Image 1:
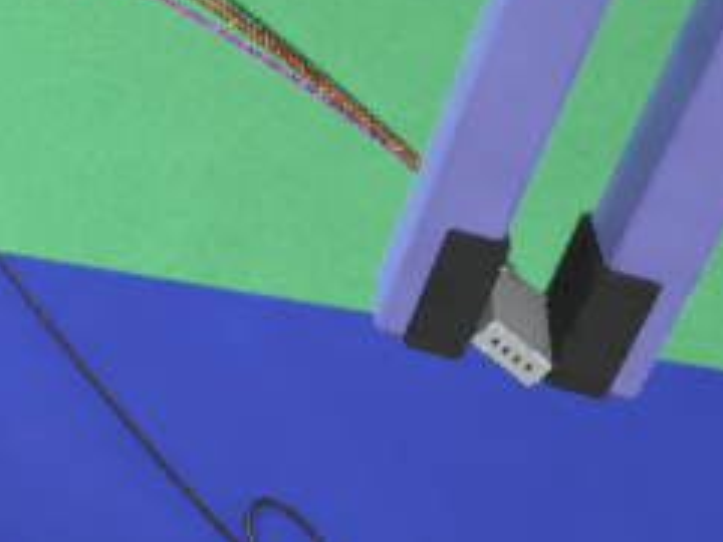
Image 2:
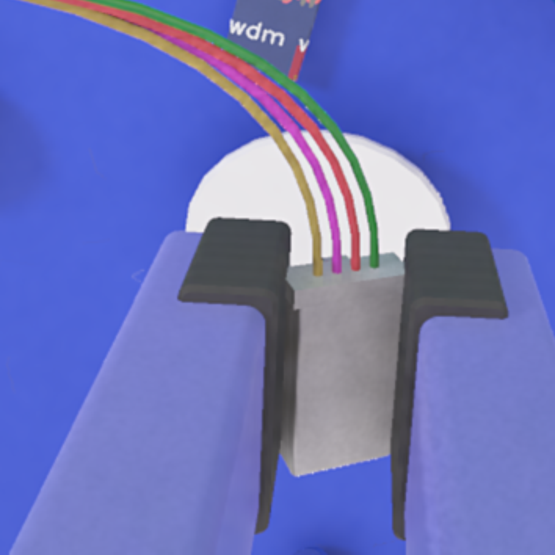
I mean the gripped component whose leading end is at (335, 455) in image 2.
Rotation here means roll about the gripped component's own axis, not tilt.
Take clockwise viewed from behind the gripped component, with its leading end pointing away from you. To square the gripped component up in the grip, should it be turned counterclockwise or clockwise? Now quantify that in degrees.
Clockwise, 23.8°
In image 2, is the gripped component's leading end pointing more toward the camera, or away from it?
Away
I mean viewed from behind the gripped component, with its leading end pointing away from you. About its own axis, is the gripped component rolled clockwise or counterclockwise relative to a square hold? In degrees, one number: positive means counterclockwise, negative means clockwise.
23.8
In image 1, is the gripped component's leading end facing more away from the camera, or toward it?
Toward
